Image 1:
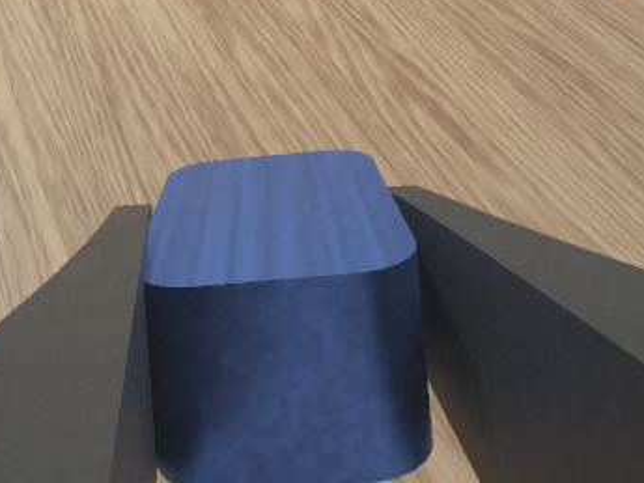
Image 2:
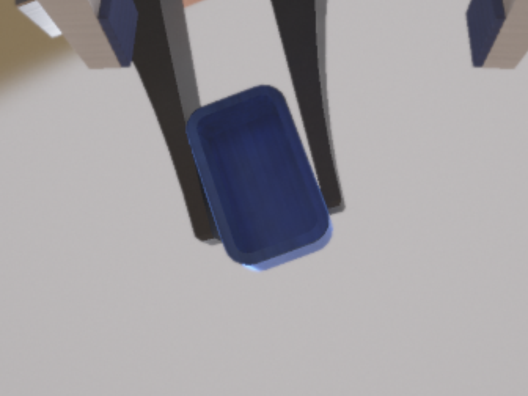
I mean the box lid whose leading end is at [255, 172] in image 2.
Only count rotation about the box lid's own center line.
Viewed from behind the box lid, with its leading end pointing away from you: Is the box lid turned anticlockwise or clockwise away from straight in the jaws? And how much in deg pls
6° clockwise
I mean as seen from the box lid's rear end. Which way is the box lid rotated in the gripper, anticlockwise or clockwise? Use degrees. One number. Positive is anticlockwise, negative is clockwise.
-6
